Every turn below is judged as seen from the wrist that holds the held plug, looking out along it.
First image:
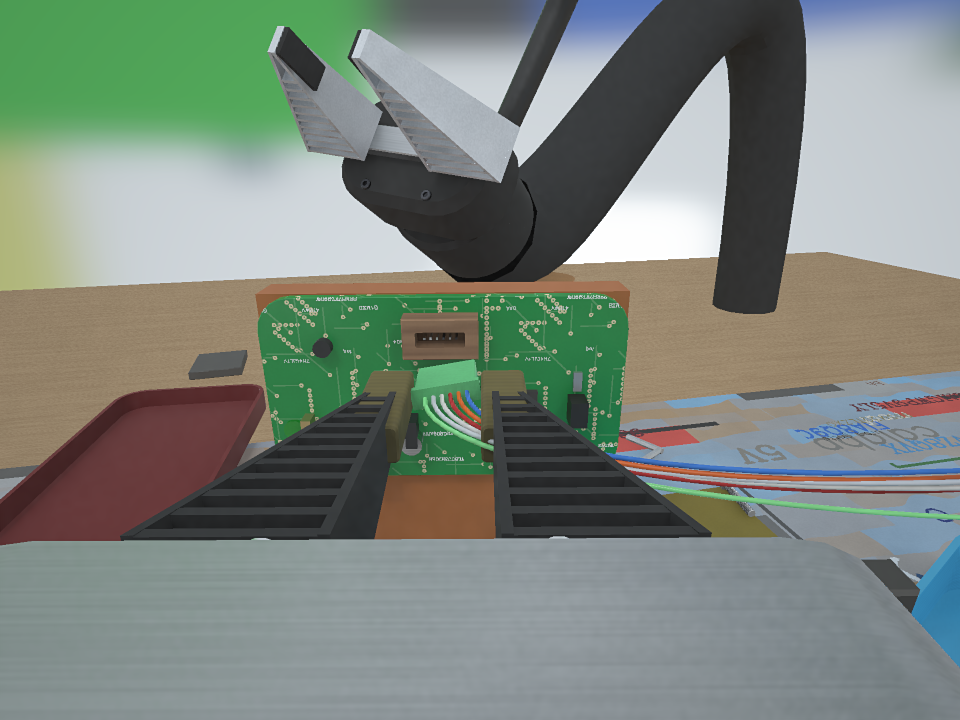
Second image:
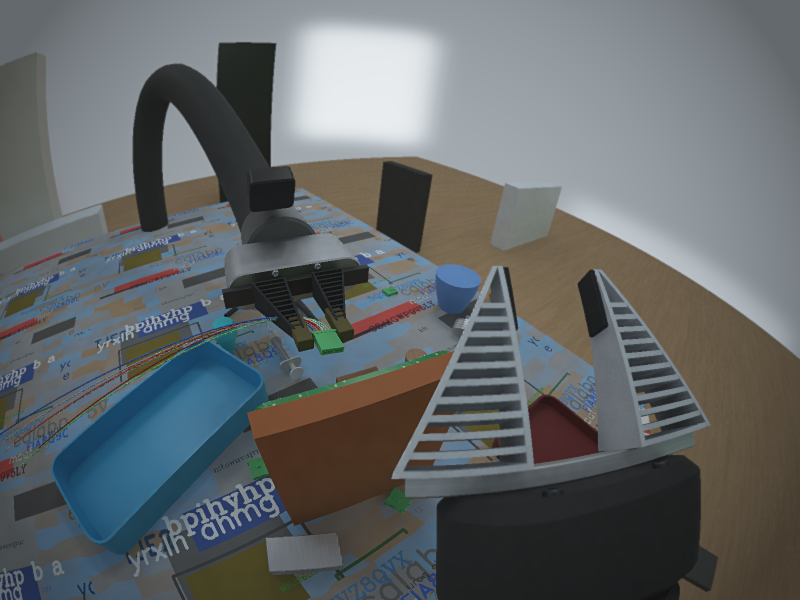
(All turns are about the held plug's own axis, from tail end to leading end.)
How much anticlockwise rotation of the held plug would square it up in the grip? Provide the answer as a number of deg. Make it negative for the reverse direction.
-9
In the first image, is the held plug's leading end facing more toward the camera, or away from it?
Away
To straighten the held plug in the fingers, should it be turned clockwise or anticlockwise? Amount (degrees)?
Clockwise, 9°
